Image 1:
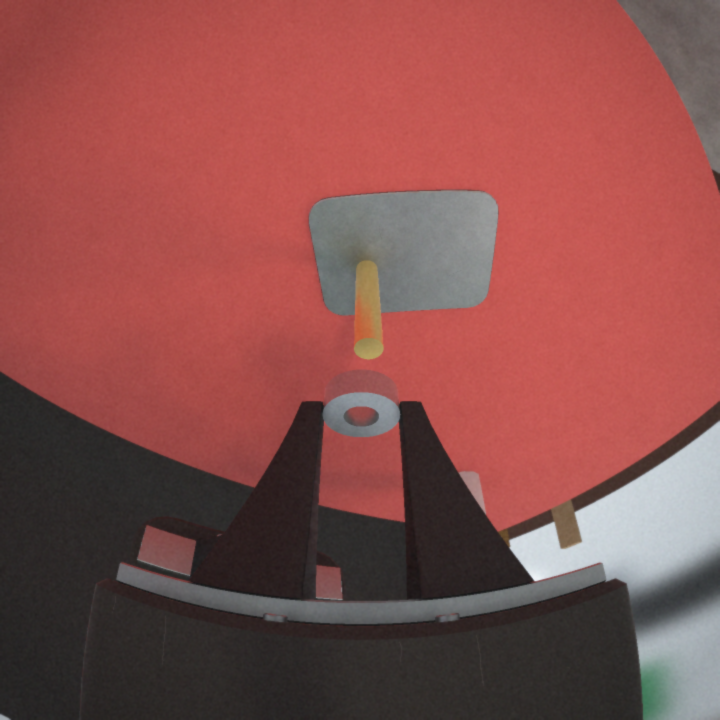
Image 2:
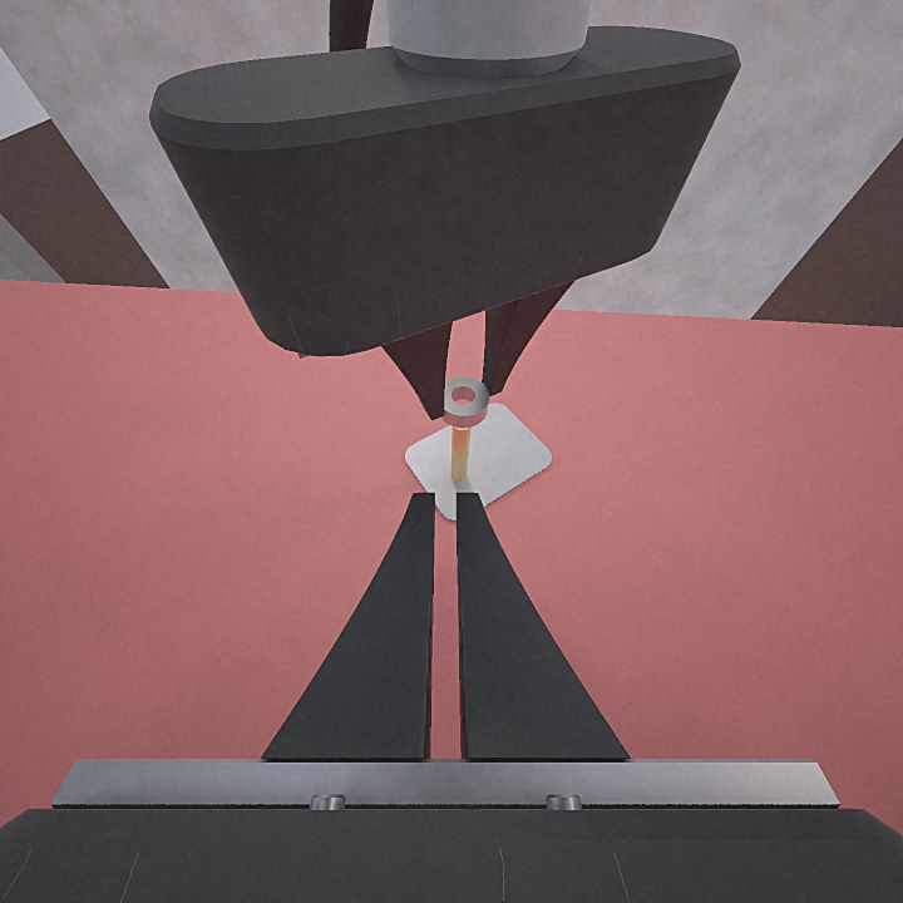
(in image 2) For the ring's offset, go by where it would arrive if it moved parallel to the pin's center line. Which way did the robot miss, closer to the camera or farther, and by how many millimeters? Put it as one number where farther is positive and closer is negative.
-5.2 mm

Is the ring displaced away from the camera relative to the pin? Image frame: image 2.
No

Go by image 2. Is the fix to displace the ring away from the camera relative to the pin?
Yes
